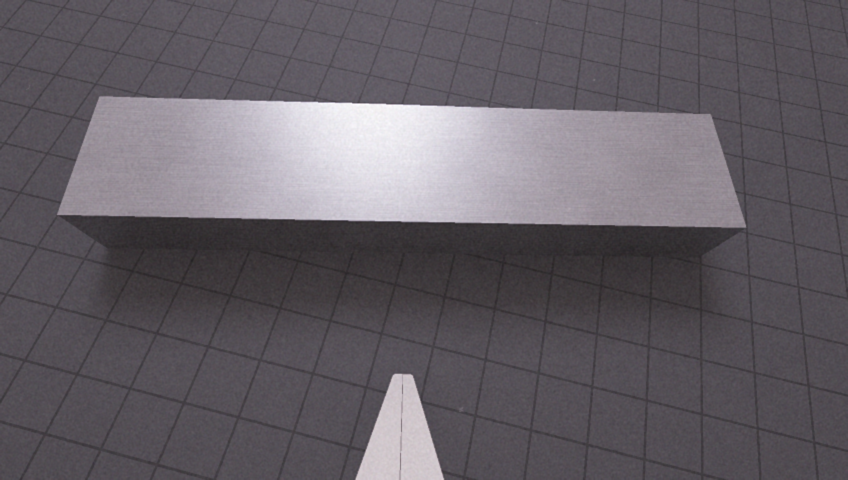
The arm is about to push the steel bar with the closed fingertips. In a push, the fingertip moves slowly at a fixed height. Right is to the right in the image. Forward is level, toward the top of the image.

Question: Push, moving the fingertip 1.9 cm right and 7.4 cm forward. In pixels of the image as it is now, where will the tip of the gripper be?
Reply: (460, 158)

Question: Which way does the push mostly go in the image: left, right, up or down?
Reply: up

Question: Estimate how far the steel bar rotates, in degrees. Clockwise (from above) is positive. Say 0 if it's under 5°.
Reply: -20

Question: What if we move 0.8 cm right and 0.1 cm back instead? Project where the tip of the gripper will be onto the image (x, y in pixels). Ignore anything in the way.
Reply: (432, 386)
